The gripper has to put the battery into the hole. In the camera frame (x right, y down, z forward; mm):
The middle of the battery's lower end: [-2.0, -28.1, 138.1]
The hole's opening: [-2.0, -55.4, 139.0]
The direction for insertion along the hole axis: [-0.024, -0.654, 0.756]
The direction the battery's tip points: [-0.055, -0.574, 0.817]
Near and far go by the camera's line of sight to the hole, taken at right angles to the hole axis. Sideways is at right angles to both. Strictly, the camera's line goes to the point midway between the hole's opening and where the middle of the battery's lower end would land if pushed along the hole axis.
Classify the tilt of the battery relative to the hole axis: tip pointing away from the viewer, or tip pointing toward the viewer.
away
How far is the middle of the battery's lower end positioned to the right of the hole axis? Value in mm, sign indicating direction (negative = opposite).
-0.9
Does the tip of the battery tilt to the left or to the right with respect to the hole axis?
left
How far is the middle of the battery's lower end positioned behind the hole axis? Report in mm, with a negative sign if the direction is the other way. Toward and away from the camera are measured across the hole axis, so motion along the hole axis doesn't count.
+20.1
